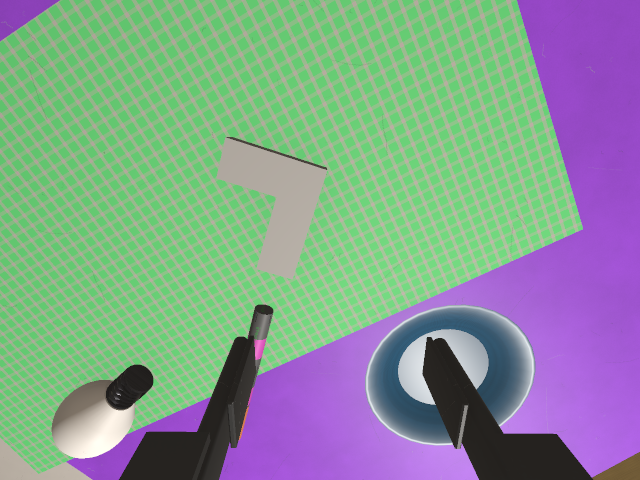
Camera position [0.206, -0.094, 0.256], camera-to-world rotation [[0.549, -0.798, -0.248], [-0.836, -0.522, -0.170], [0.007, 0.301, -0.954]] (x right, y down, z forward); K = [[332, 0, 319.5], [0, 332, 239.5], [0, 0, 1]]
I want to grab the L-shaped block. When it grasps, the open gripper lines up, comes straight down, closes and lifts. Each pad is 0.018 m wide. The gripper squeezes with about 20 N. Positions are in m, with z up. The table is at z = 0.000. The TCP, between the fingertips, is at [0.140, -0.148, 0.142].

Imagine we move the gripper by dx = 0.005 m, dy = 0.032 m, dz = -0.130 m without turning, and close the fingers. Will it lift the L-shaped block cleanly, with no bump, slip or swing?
Yes

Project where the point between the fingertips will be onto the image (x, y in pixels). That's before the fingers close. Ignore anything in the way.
[297, 222]

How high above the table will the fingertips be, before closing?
0.012 m

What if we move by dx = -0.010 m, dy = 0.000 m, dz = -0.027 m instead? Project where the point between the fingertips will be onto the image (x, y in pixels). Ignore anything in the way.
[324, 334]

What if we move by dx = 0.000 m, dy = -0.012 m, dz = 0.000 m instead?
[364, 368]

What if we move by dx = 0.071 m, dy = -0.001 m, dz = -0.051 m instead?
[415, 188]

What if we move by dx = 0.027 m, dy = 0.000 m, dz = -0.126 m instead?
[349, 221]

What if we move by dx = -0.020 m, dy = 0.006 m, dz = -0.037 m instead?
[304, 331]

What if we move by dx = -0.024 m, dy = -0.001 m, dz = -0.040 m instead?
[311, 341]

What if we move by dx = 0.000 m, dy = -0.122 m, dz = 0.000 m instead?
[556, 476]
